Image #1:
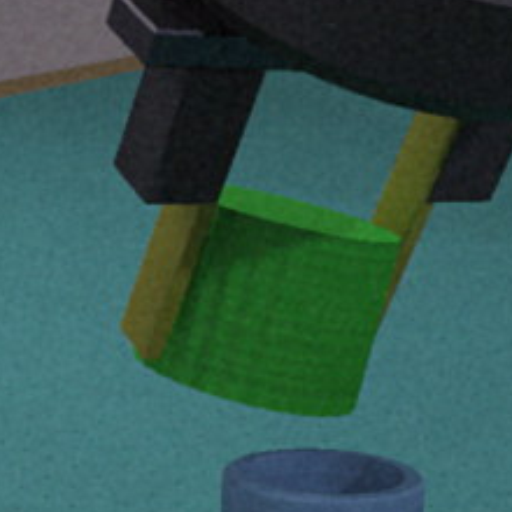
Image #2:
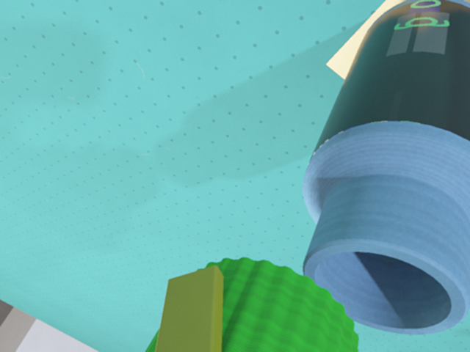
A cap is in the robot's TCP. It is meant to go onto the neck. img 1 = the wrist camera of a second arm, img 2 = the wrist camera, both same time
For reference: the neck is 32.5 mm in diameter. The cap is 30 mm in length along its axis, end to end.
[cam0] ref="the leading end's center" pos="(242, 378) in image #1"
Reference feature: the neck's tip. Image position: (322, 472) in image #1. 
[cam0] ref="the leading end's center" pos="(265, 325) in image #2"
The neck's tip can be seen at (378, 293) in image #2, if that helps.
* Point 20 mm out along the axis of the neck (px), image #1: (326, 351)
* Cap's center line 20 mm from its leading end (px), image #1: (272, 267)
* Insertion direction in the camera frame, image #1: [0.00, 0.99, 0.16]
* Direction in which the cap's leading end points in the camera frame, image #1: [-0.23, 0.96, 0.19]
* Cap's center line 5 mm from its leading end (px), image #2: (259, 345)
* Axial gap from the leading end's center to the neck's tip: 11.4 mm
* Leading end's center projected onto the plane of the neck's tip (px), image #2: (282, 281)
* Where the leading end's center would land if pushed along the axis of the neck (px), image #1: (241, 443)
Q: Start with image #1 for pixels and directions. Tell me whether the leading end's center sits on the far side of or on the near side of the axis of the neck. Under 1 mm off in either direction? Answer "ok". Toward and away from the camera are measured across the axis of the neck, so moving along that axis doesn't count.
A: Far side
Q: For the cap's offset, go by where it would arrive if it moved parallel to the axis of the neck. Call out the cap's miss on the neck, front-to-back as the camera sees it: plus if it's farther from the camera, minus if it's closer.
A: +17.4 mm
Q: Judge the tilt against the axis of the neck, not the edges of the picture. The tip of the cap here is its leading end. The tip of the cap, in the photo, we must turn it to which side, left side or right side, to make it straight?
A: right
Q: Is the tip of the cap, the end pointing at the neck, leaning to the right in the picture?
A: No
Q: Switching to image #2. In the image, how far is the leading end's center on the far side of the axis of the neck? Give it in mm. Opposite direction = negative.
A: 9.2
